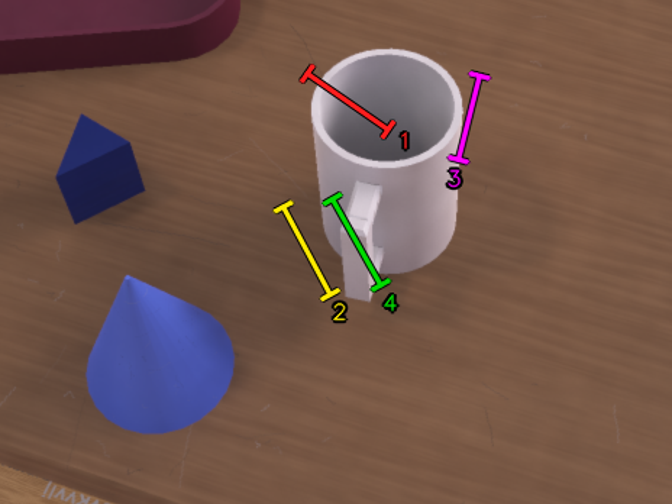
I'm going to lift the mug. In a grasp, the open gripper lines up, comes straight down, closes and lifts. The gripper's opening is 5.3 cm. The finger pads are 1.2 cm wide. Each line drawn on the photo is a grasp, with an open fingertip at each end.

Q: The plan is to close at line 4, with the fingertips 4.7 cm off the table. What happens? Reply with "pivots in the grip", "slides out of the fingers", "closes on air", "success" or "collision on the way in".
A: collision on the way in
